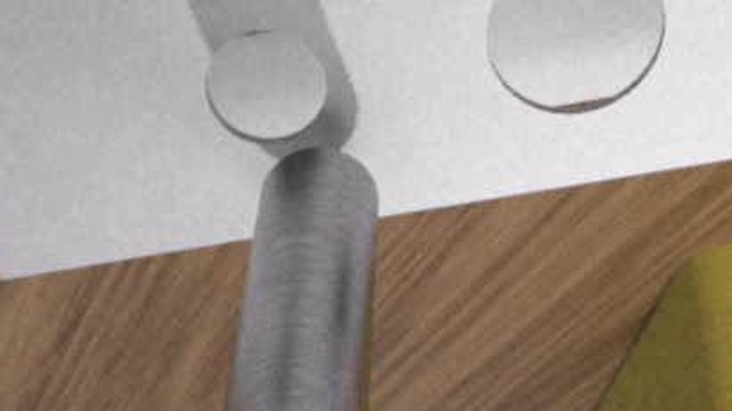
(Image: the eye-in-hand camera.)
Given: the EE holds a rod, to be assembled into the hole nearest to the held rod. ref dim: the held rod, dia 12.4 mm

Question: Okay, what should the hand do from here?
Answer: Shift the rod 7.3 mm left and 7.8 mm closer to the camera. Then guide it straight in.
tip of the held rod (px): (319, 201)
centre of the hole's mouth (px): (266, 88)
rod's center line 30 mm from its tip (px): (302, 357)
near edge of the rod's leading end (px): (328, 147)
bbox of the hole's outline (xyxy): [206, 30, 326, 144]
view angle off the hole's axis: 24°
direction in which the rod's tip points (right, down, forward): [0.08, -0.60, 0.79]
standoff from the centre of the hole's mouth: 8.5 mm
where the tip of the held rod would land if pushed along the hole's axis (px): (323, 165)
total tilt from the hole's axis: 0°
